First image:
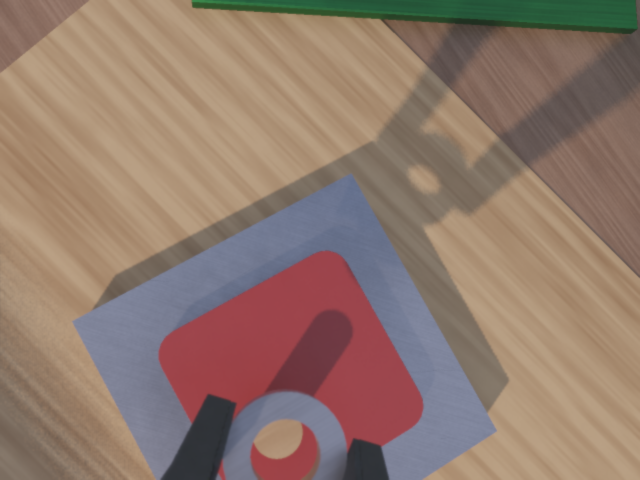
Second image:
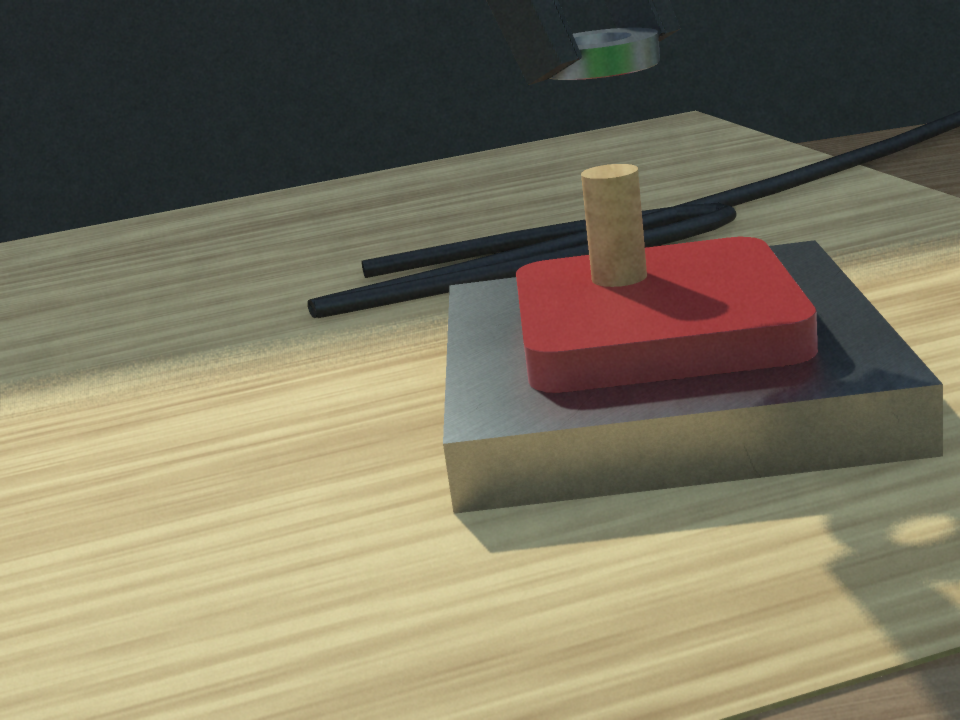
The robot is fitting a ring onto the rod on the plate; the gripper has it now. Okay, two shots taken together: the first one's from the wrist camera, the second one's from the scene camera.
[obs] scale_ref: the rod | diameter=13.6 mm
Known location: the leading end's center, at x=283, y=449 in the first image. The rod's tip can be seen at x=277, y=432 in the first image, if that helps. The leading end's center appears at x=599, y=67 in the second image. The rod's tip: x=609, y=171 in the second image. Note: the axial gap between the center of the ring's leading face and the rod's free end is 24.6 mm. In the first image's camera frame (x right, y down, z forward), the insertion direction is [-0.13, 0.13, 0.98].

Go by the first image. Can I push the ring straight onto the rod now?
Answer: Yes. It's lined up and straight, so slide it straight on.
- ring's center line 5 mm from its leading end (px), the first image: x=285, y=454
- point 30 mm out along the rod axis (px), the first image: x=285, y=454
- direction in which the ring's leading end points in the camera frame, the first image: [-0.13, 0.13, 0.98]
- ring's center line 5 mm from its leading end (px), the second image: x=597, y=45
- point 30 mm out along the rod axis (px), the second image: x=597, y=44
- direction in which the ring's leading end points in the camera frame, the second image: [0.13, 0.92, 0.36]
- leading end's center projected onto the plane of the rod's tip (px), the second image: x=609, y=171
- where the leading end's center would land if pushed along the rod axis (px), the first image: x=277, y=432
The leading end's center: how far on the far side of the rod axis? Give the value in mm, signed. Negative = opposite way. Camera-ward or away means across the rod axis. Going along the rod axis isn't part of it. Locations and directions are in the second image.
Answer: 0
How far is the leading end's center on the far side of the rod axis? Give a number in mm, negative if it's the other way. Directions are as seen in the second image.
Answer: 0
